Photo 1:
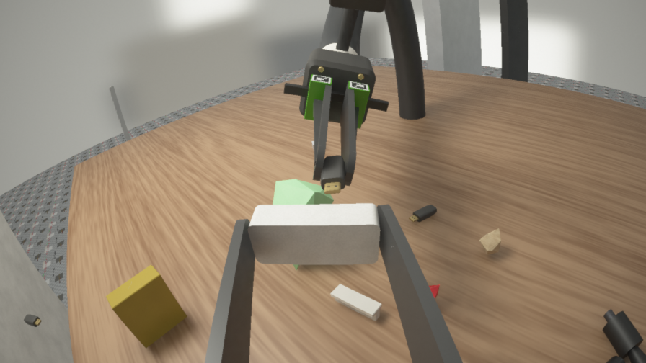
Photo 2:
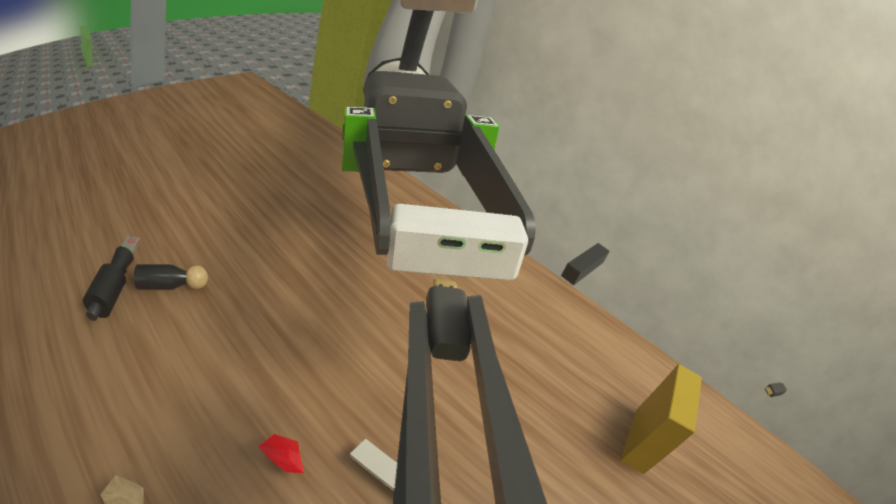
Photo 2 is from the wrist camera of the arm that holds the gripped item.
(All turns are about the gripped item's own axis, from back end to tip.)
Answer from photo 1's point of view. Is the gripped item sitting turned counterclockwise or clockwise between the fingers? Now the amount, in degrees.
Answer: 18 deg counterclockwise

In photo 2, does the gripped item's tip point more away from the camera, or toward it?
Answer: away
